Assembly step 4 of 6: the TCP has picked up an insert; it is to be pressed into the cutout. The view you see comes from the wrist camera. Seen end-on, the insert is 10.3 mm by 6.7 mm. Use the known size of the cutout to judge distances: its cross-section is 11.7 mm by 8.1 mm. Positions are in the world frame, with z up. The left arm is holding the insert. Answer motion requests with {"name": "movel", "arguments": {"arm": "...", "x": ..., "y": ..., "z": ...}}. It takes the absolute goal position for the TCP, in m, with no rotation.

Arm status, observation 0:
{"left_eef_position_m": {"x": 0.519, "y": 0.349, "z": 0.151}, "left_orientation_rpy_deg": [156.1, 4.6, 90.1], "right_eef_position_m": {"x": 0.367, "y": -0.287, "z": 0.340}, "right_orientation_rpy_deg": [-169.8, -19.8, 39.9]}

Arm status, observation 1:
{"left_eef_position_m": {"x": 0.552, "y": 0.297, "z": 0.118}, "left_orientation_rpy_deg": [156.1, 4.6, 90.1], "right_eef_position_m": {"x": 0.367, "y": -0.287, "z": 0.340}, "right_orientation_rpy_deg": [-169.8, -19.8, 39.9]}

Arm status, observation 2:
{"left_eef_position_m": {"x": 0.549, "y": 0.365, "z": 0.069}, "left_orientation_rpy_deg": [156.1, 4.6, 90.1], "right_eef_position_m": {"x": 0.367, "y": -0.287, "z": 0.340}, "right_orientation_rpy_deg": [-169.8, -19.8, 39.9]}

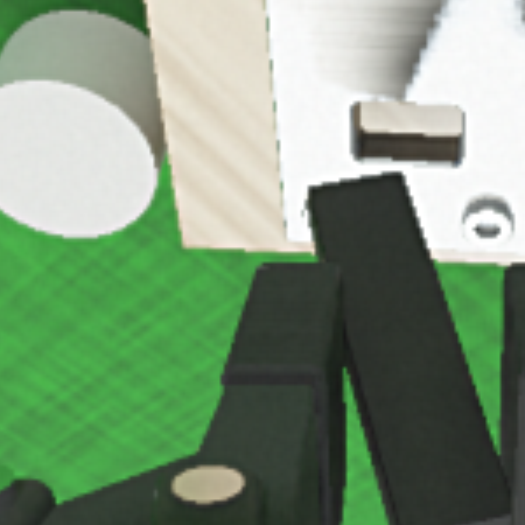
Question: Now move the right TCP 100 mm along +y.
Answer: {"name": "movel", "arguments": {"arm": "right", "x": 0.367, "y": -0.187, "z": 0.340}}
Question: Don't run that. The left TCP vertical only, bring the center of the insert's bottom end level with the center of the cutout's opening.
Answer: {"name": "movel", "arguments": {"arm": "left", "x": 0.549, "y": 0.365, "z": 0.059}}
